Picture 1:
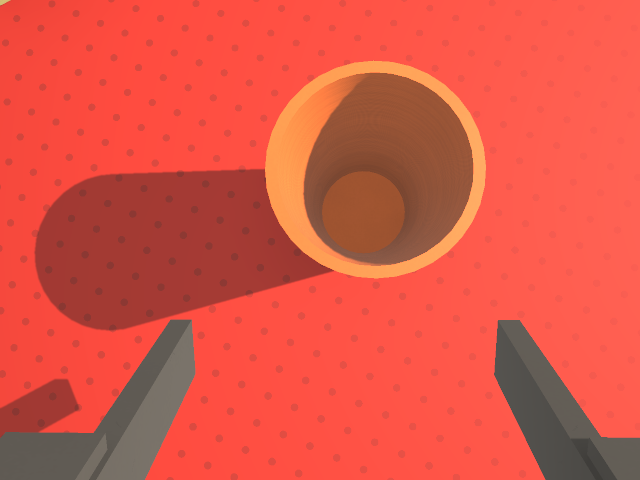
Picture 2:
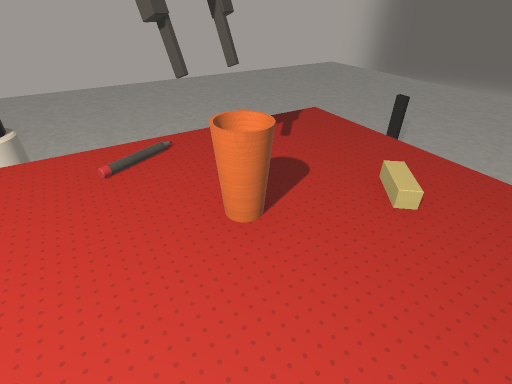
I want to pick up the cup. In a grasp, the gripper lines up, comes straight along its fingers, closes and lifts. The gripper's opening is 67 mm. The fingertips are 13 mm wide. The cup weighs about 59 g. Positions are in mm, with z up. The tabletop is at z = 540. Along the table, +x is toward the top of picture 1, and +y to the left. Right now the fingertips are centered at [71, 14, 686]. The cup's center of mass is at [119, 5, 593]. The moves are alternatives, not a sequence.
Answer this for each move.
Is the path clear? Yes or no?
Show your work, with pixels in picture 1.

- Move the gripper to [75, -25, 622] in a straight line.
Path of the gripper's tip: [343, 345] to [466, 315]
Height above the table: 146 mm to 82 mm
Nothing is in the way.
Answer: Yes

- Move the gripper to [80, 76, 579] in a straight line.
Path of the gripper's tip: [343, 345] to [188, 297]
Height above the table: 146 mm to 39 mm
Nothing is in the way.
Answer: Yes

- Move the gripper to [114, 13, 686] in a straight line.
Path of the gripper's tip: [343, 345] to [350, 157]
Height above the table: 146 mm to 146 mm
Nothing is in the way.
Answer: Yes
